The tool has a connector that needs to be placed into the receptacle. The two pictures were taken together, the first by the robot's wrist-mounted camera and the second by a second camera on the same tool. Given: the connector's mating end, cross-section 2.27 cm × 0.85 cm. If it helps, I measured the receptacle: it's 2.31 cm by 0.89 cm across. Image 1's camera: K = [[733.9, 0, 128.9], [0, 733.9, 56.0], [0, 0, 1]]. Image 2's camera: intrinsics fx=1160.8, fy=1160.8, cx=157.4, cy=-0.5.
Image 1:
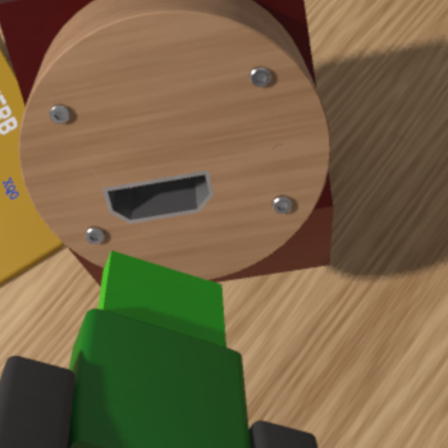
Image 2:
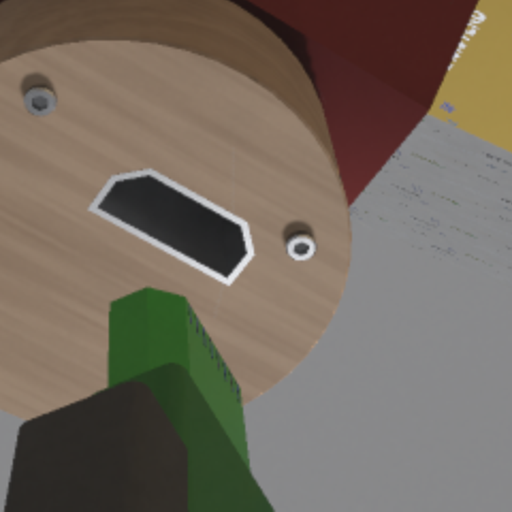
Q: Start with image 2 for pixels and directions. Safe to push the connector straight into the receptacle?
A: Not yet. Roll the connector 31° counterclockwise, as seen from its rear end. Then guide it straight in.
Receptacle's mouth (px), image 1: (159, 198)
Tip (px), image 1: (159, 282)
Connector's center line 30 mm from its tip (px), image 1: (154, 409)
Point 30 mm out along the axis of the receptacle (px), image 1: (159, 284)
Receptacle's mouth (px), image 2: (179, 222)
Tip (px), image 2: (182, 354)
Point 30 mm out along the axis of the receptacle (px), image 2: (182, 358)
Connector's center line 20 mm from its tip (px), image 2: (189, 479)
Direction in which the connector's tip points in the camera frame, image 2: [-0.02, -0.40, 0.92]
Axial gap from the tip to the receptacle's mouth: 29.3 mm
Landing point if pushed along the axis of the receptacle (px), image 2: (179, 221)
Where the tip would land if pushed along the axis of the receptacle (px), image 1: (160, 199)
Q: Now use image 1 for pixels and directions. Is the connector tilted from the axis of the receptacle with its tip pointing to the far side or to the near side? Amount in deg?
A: 0°
